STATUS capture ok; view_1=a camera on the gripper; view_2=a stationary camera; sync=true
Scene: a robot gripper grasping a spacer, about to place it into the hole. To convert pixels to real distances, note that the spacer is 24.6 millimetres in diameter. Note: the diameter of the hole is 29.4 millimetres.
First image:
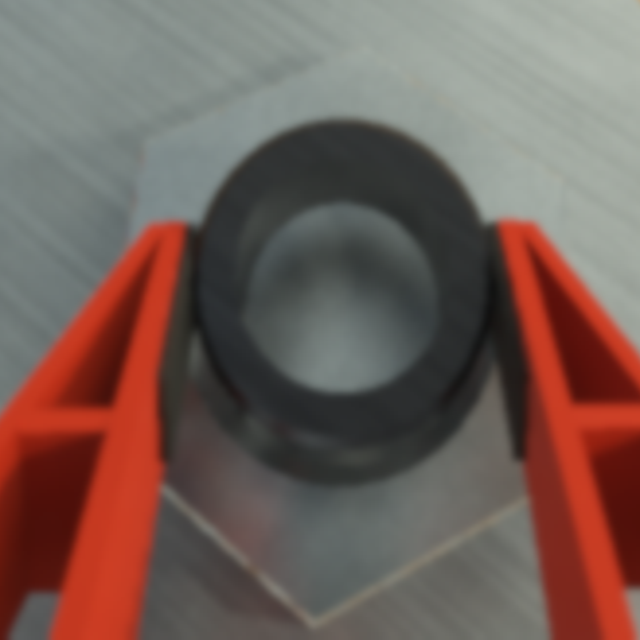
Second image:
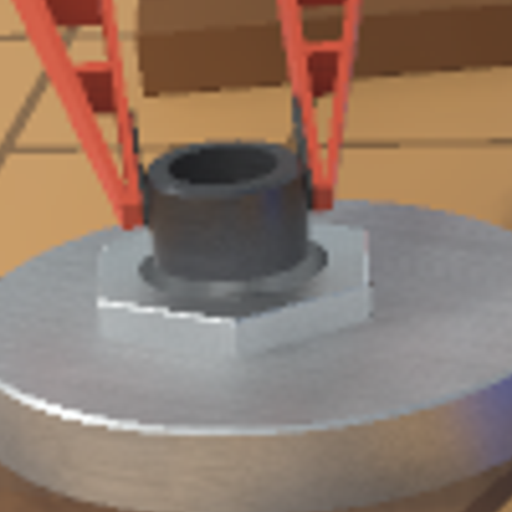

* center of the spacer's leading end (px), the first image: [342, 304]
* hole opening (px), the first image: [341, 294]
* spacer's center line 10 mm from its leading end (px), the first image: [342, 280]
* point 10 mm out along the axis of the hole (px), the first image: [341, 270]
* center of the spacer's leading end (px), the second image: [232, 253]
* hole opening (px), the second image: [233, 263]
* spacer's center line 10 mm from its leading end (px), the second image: [225, 192]
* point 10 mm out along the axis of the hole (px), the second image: [228, 202]
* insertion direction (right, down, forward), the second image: [0.02, 0.86, 0.50]
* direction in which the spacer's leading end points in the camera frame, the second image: [0.02, 0.86, 0.50]
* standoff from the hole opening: 1 mm
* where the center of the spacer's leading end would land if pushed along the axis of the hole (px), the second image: [232, 261]
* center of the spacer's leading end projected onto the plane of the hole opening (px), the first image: [342, 307]
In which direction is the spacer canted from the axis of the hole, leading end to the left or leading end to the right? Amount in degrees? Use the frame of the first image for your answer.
0°
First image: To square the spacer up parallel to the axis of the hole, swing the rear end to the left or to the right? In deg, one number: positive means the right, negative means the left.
0
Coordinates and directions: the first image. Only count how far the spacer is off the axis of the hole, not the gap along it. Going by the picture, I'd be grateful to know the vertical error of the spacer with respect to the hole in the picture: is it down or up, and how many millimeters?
Down, 1 mm
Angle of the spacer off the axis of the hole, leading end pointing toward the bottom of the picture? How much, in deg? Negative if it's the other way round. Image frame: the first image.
0
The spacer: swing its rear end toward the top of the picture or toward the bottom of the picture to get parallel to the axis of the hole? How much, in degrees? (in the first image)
0°
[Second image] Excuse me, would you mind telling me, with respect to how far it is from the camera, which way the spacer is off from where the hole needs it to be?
Too far from the camera
